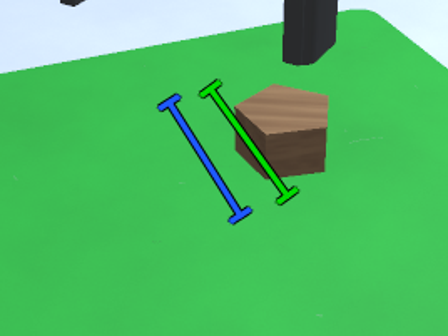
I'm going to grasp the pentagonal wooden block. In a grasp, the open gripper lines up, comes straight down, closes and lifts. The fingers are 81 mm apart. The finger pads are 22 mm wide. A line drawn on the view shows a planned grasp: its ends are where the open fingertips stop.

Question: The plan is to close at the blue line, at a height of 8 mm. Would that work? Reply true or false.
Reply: false
